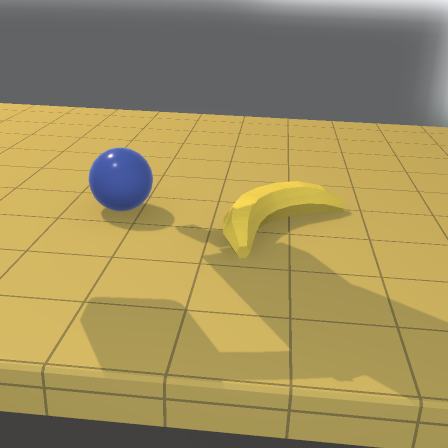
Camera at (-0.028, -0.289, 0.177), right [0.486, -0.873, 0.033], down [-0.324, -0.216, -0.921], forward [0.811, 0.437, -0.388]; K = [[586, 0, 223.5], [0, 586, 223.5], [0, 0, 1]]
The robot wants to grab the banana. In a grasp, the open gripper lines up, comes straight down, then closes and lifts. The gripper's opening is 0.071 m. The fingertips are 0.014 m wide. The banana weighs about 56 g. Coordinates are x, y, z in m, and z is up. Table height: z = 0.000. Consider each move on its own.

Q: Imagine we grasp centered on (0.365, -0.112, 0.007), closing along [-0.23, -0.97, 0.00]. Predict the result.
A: It's held firmly, and lifts cleanly.

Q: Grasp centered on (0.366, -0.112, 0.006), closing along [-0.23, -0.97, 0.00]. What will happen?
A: It's held firmly, and lifts cleanly.

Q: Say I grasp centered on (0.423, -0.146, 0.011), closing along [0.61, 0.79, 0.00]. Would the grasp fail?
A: Yes.

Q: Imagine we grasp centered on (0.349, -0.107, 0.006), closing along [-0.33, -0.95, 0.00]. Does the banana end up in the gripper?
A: Yes.

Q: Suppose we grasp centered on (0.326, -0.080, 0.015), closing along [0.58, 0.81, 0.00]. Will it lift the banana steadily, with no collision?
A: No

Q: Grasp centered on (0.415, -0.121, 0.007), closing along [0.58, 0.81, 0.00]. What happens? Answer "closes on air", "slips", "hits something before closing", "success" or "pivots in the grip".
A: success

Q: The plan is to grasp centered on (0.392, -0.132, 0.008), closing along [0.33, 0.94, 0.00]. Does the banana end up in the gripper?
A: Yes.
